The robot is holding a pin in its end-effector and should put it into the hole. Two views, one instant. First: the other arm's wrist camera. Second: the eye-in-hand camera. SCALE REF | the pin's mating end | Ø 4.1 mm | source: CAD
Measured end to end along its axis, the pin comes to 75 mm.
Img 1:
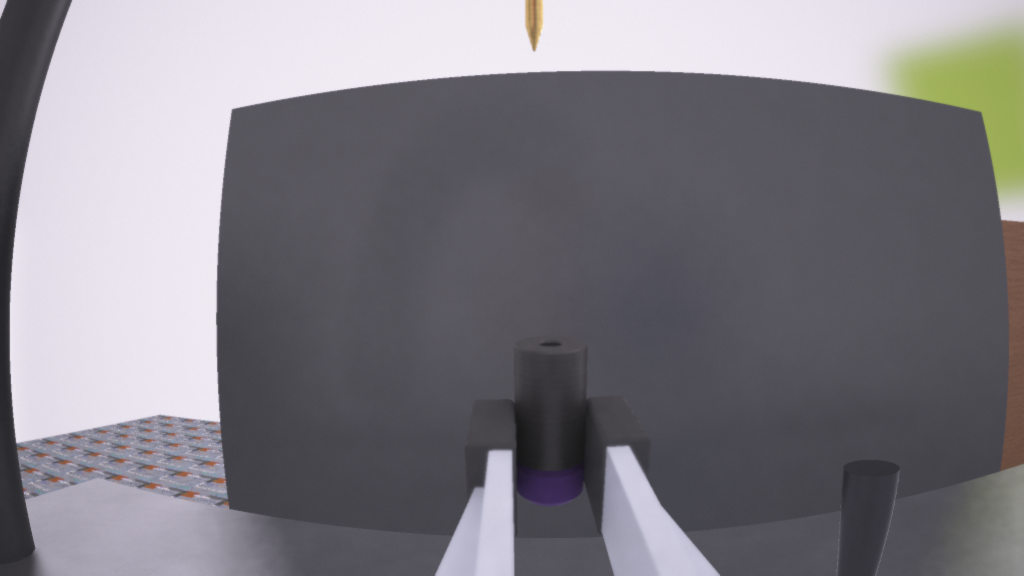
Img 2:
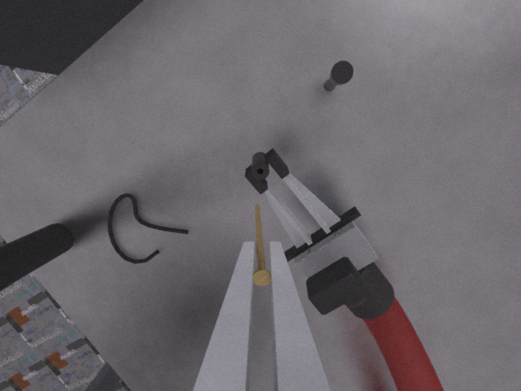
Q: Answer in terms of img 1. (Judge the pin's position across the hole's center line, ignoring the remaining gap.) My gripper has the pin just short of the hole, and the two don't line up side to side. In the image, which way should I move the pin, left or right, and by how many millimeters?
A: Right, 2.7 mm
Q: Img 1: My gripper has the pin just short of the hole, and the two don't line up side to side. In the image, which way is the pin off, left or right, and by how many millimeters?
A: Left, 2.7 mm
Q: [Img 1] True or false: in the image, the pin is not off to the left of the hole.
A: False
